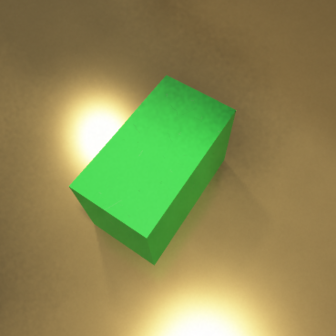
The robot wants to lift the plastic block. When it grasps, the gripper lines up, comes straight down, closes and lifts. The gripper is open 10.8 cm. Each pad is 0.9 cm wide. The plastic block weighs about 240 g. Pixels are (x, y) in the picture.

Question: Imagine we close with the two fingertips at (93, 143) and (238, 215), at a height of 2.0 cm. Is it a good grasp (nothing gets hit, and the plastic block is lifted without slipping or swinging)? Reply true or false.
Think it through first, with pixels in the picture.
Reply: Way in: clear.
The fingers overlap it by 4.1 cm from their tips.
Width at the pads: 4.9 cm
Once gripped, the pads press on it about 5° from head-on.
Weight: about 240 g
Center of mass: (160, 170), 0.1 cm horizontally from the middle of where it's gripped
The pads can hold that.
Answer: true
